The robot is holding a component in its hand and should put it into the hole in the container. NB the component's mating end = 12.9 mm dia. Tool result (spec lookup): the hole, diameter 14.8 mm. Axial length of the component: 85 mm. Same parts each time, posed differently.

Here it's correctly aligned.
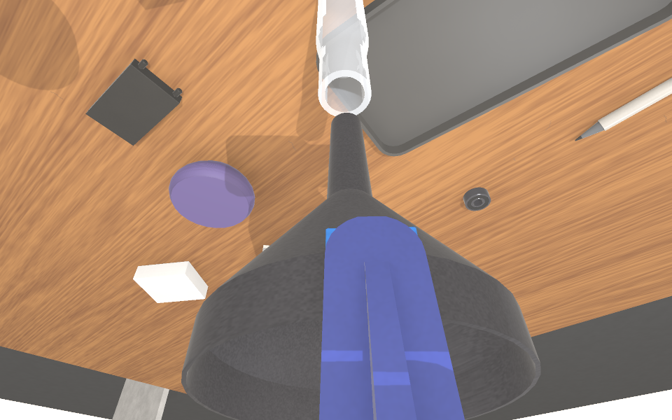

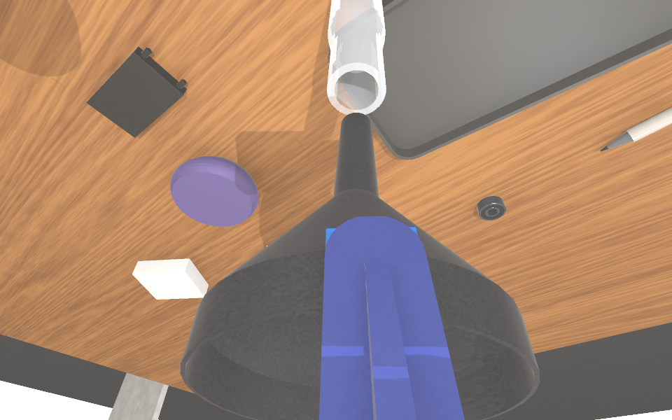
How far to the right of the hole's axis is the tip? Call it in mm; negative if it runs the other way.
0
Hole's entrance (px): (356, 90)
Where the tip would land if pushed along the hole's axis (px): (356, 112)

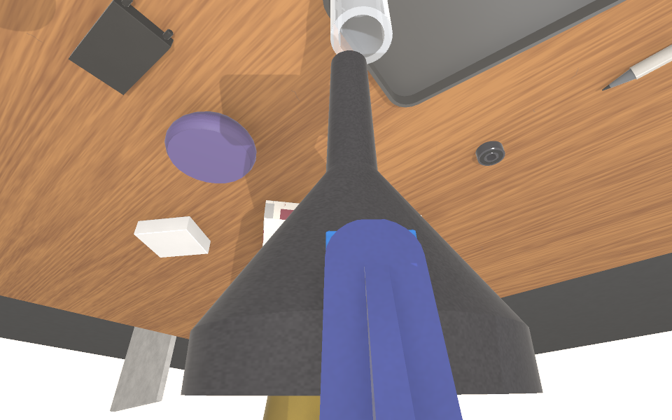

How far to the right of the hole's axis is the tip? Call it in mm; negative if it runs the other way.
-4
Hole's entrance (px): (361, 37)
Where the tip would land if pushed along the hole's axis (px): (347, 30)

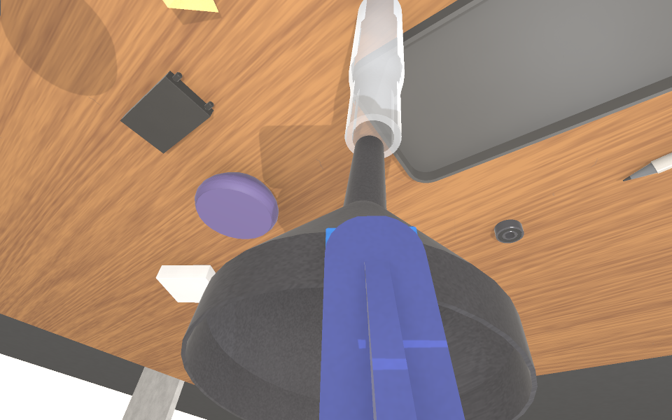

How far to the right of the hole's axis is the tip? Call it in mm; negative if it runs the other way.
-1
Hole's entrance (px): (372, 138)
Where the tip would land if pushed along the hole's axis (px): (369, 145)

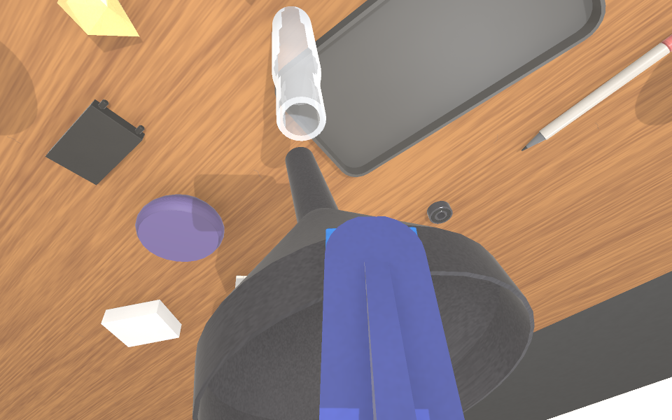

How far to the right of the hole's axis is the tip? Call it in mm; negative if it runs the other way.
-2
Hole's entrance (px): (301, 119)
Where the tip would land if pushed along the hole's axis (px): (296, 124)
